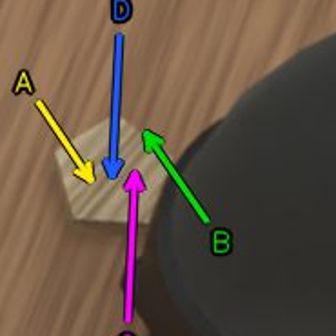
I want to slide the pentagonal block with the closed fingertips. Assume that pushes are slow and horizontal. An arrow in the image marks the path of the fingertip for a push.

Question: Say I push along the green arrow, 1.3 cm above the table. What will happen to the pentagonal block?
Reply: It slides, and turns counterclockwise by about 40° (seen from above).
